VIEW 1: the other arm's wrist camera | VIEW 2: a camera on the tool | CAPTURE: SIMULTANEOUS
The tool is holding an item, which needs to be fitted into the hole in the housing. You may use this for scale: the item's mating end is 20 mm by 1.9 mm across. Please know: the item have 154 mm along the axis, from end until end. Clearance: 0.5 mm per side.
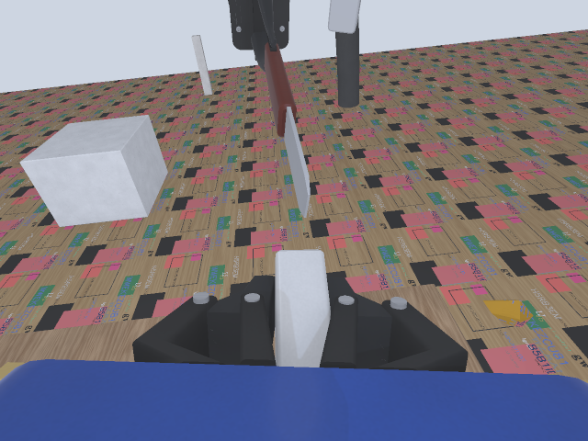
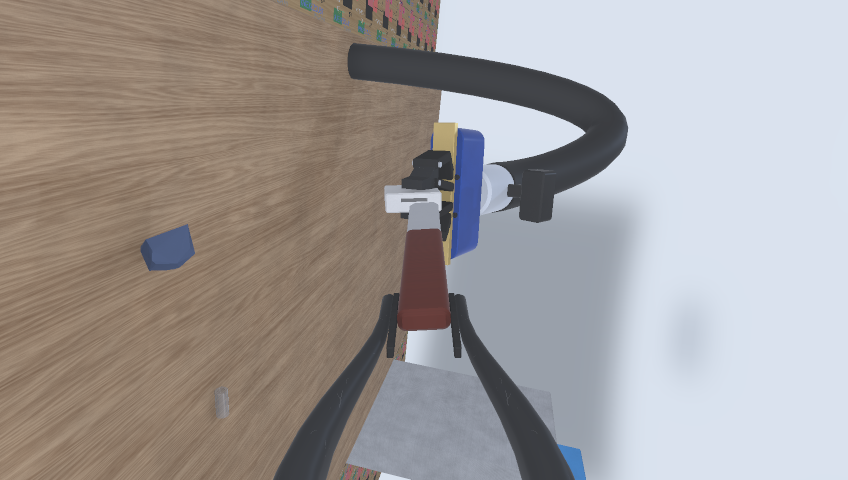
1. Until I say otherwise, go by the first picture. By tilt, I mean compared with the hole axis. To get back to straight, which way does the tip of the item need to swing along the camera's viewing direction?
Away from the camera
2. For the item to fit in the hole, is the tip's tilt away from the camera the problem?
No
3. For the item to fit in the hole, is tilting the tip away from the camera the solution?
Yes
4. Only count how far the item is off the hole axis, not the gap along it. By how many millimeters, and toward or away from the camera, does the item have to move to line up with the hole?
4 mm away from the camera.
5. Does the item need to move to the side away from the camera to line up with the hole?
Yes
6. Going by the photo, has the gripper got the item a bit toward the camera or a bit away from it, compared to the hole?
A bit toward the camera, 4 mm.
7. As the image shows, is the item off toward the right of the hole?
Yes
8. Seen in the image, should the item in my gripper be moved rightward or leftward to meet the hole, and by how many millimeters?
Leftward, 4 mm
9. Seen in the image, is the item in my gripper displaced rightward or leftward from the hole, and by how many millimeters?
Rightward, 4 mm
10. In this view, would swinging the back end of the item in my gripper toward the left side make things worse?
Yes
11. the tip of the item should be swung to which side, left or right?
left
